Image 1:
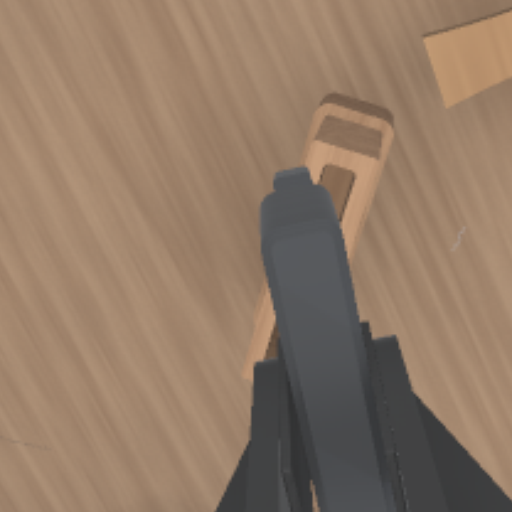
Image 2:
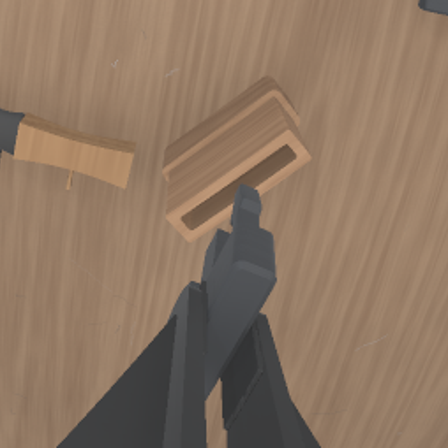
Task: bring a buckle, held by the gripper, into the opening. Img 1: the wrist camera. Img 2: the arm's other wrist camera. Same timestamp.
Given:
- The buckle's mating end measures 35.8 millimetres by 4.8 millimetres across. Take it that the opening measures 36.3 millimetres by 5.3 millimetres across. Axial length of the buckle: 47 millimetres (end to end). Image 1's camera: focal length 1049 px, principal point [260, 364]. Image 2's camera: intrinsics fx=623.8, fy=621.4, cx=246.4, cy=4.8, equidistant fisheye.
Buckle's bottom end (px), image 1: [313, 281]
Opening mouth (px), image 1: [307, 273]
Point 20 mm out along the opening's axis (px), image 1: [295, 311]
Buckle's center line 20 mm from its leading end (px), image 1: [322, 329]
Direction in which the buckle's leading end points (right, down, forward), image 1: [-0.01, -0.36, 0.93]
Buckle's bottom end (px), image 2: [221, 243]
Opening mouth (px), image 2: [238, 188]
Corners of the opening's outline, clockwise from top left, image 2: [179, 218], [286, 142], [298, 157], [191, 231]
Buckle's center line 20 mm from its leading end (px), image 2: [216, 284]
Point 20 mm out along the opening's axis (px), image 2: [244, 224]
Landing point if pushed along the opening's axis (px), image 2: [216, 198]
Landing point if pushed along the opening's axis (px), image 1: [325, 239]
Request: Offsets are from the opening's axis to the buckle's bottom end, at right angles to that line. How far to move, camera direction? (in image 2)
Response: 2.2 mm toward the camera.
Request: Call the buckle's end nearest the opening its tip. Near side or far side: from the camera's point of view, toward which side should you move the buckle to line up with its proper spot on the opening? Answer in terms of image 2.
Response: Near side
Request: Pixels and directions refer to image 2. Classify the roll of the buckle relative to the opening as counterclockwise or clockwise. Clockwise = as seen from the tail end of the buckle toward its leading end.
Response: Counterclockwise
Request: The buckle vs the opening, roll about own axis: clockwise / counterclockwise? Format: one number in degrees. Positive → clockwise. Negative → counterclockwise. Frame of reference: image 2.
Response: -28
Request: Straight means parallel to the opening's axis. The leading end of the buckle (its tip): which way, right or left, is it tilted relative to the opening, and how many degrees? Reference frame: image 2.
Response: Right, 5°
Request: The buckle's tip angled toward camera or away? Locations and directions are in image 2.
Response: away
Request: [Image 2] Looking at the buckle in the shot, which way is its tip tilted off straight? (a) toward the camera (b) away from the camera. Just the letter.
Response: b
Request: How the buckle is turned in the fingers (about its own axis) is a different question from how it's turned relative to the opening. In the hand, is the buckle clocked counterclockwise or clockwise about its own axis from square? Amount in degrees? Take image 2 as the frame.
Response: 0°
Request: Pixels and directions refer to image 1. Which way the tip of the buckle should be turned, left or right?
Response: It should be turned to the right.
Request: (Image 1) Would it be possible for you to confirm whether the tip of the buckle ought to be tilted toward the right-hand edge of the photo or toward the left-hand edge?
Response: It ought to be tilted toward the right-hand edge.
